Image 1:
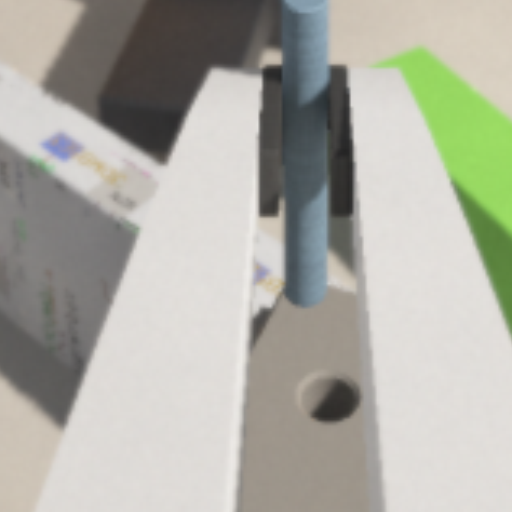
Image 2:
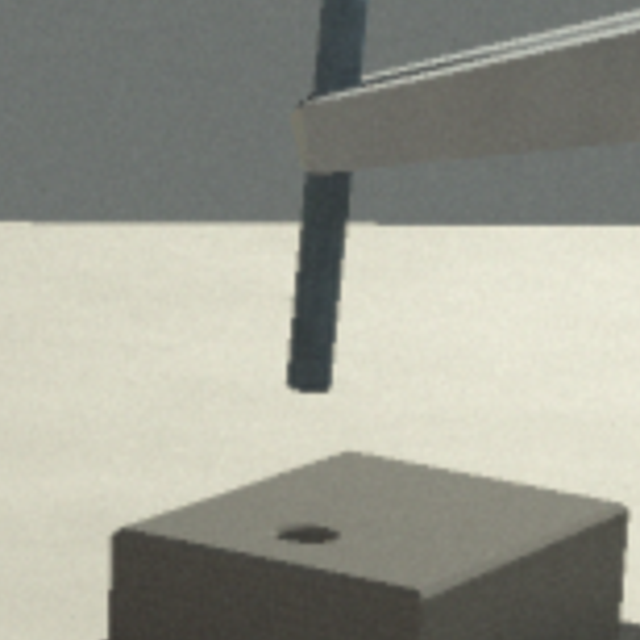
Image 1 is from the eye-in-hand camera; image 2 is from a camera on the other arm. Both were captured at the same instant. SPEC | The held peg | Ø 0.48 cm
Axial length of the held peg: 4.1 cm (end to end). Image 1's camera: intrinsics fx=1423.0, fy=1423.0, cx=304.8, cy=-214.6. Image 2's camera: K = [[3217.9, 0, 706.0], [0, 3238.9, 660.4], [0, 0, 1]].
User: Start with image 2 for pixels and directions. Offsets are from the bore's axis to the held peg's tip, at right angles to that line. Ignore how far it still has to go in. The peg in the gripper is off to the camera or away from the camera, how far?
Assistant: To the camera, 2.7 mm.
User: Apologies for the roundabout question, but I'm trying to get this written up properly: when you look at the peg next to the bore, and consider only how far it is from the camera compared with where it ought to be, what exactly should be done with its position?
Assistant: Move it farther from the camera
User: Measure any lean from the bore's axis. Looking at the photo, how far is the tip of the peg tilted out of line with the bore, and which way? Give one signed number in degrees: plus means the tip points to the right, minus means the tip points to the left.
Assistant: -3°
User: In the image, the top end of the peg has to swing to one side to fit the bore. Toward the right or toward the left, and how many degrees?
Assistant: Toward the left, 3°
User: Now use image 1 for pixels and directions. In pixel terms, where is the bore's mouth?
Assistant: (328, 395)
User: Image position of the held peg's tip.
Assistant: (305, 292)
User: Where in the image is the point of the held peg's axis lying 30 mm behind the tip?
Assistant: (305, 84)
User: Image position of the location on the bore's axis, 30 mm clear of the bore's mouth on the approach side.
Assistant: (330, 198)
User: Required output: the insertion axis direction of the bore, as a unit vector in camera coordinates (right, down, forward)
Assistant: [0.00, 0.90, 0.44]
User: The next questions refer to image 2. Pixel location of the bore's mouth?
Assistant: (305, 533)
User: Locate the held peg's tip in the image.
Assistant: (308, 389)
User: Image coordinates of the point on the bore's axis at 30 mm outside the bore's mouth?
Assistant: (319, 255)
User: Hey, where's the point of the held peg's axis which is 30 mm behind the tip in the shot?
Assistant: (335, 102)
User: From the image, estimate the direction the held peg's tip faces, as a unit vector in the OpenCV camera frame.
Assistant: [-0.13, 0.95, 0.29]
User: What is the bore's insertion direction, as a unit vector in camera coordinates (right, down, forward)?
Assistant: [-0.08, 0.95, 0.28]
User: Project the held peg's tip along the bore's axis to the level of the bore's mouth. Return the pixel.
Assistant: (300, 540)
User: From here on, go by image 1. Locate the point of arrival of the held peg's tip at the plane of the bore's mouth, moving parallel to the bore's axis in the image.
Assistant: (305, 395)
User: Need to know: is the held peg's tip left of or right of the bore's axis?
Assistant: left
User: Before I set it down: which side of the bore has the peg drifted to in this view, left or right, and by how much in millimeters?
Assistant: Left, 2.7 millimeters
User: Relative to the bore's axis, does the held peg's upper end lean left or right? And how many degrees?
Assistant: 0 degrees
